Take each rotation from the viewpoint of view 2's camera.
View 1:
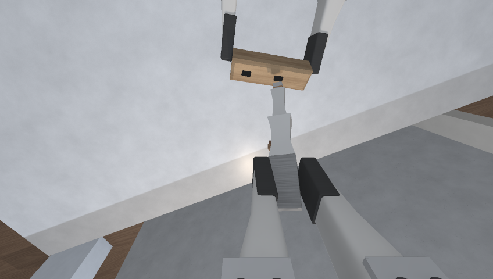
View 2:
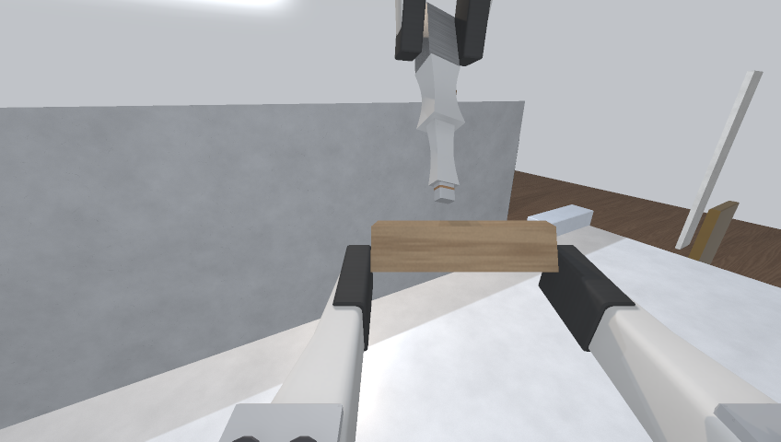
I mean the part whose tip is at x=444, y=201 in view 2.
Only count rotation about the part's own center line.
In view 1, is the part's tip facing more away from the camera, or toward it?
away

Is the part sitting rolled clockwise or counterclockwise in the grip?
clockwise

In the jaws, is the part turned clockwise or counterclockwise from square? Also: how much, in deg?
clockwise, 19.1°
